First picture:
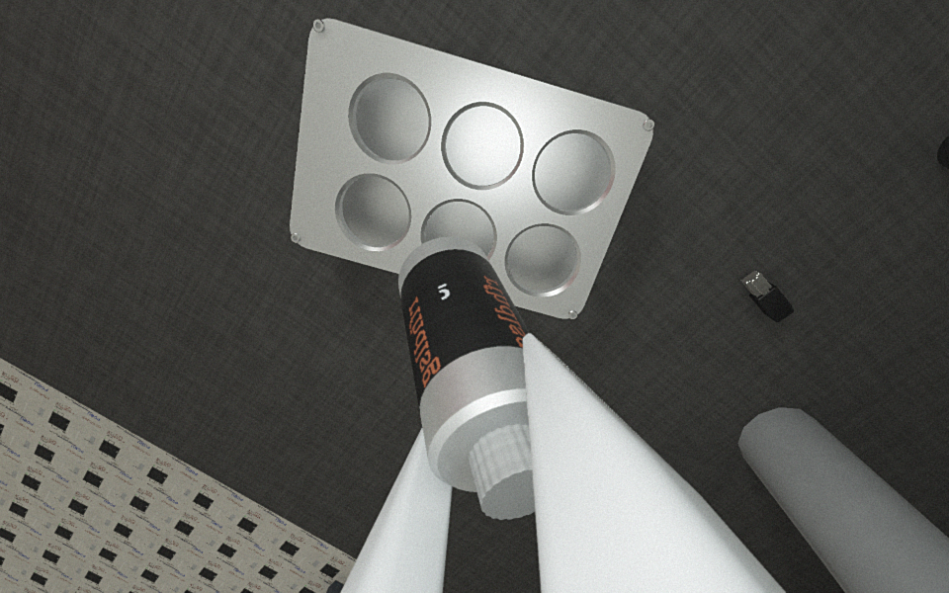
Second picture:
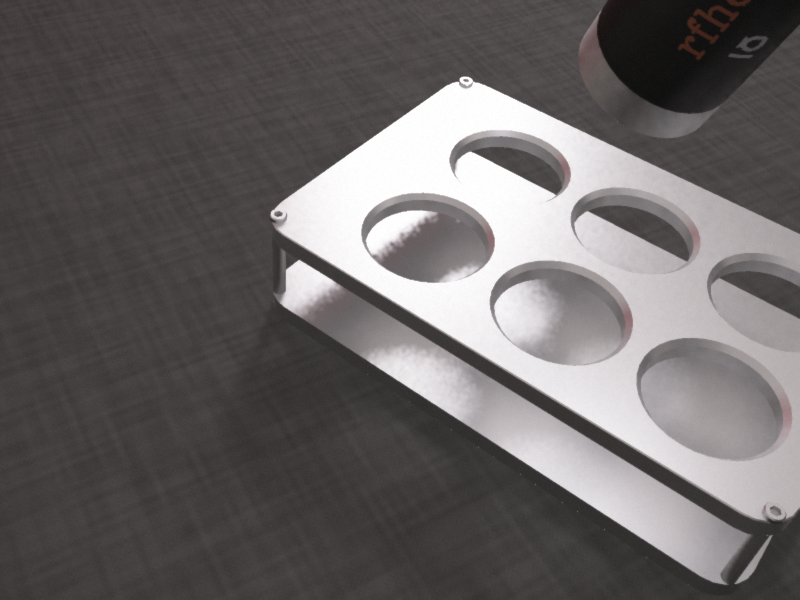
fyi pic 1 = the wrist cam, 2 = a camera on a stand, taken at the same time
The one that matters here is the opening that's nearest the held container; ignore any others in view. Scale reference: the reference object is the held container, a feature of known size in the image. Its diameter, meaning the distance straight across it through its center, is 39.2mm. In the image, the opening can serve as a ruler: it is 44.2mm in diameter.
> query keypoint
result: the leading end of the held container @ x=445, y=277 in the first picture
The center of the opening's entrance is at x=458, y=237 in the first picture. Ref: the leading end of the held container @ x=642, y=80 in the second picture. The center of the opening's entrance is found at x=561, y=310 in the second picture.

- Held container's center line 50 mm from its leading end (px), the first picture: x=473, y=356
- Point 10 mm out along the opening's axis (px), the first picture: x=457, y=241
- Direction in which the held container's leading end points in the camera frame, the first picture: [-0.24, -0.55, 0.80]
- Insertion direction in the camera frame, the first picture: [0.06, -0.36, 0.93]
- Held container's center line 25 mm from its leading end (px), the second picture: x=693, y=17
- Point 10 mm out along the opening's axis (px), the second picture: x=567, y=289
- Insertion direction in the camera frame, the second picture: [-0.08, 0.70, 0.71]
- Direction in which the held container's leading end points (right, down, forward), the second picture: [-0.26, 0.41, 0.87]
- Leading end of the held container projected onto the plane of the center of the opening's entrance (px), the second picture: x=571, y=306
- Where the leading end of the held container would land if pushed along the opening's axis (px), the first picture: x=462, y=232
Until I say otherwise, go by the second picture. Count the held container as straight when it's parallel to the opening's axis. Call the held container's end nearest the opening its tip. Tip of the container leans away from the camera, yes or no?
Yes
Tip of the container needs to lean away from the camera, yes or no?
No
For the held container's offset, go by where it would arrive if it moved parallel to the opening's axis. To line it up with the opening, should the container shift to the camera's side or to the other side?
the camera's side
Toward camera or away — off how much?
3.0 mm away from the camera.
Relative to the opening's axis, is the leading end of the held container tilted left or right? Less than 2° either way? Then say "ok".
Left
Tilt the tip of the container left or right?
Right
